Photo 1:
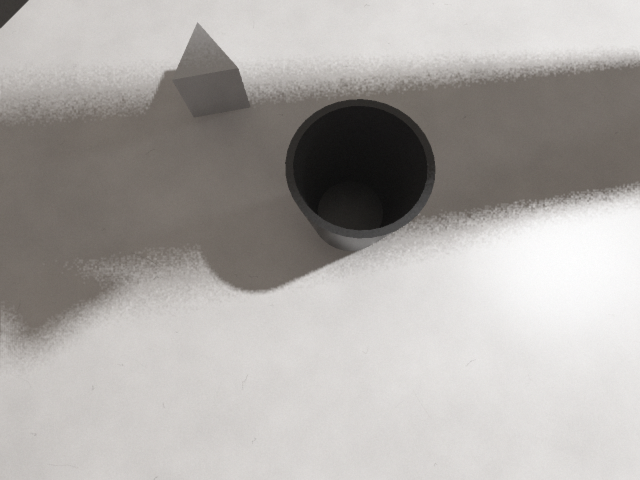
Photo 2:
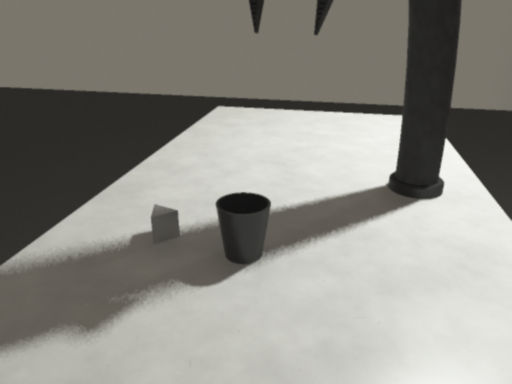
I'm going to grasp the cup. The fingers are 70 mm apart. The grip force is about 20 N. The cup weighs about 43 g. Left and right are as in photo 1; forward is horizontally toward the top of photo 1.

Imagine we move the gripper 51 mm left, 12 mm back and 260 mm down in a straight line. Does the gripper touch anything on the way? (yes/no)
yes
